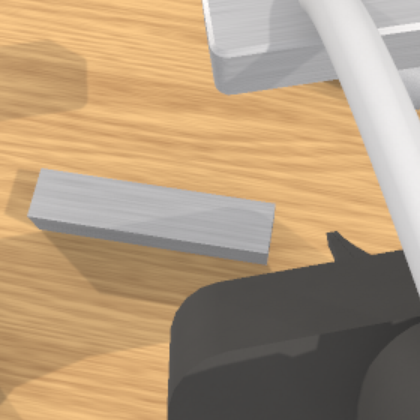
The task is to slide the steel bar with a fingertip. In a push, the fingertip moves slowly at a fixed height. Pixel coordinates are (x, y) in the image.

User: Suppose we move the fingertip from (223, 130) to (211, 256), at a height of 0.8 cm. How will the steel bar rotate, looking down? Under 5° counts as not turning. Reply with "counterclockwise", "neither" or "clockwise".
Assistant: clockwise
